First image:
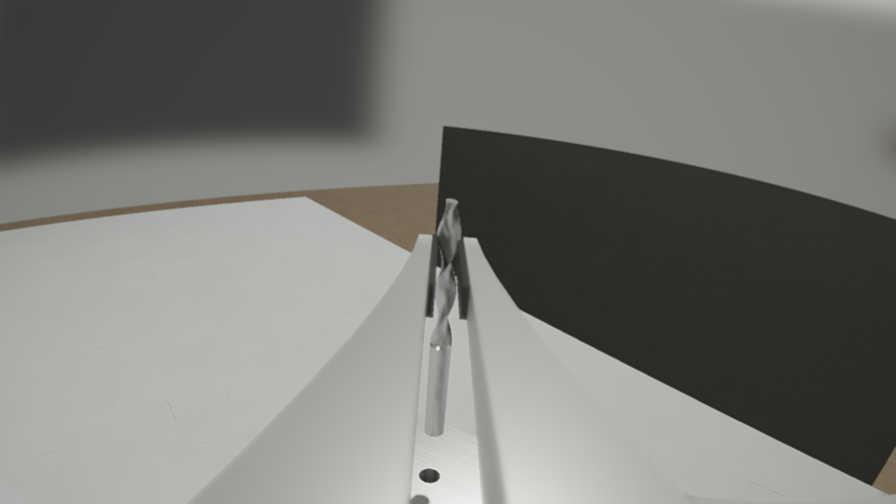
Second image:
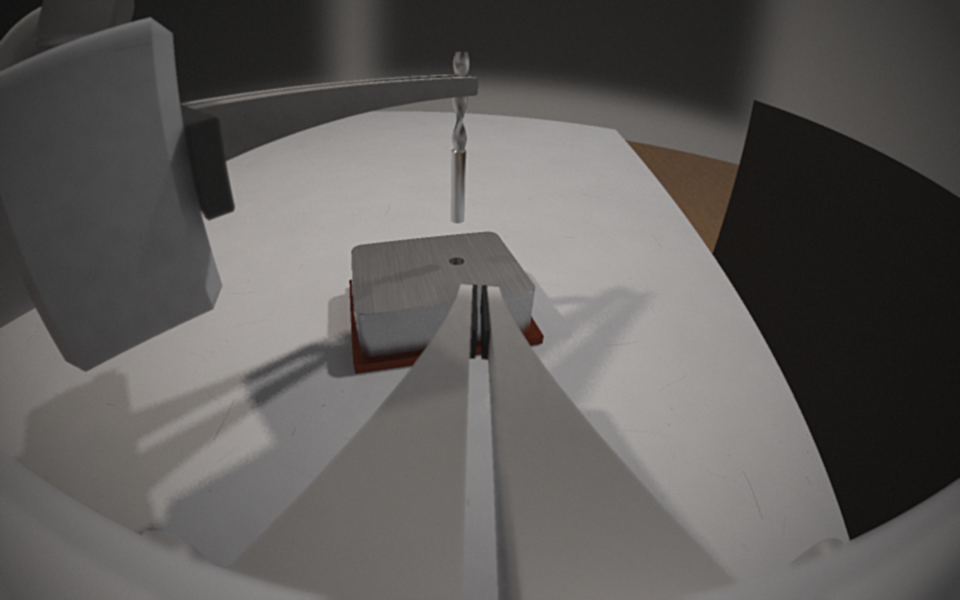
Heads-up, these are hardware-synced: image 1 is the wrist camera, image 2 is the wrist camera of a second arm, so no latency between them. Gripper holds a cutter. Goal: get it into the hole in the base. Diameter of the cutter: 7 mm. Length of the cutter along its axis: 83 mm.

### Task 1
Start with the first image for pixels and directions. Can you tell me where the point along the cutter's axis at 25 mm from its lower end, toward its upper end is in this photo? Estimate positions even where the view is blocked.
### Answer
(438, 374)
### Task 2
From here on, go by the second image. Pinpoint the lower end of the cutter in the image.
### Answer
(457, 221)
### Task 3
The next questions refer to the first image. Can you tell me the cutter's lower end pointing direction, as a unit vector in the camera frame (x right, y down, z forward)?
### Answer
[-0.07, 0.95, 0.30]
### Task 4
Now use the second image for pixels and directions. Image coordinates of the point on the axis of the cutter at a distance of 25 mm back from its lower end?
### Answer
(458, 174)
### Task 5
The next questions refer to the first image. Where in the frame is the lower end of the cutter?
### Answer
(433, 432)
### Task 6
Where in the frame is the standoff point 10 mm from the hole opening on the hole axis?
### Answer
(430, 457)
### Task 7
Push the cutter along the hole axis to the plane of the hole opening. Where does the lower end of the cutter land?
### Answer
(430, 476)
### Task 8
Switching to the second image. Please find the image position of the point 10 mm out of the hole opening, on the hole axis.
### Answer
(457, 244)
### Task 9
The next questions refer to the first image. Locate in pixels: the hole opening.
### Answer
(429, 475)
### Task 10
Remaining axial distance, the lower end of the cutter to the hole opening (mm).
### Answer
23.3 mm
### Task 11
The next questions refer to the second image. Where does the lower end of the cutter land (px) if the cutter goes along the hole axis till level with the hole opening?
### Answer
(456, 261)
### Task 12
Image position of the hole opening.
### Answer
(456, 261)
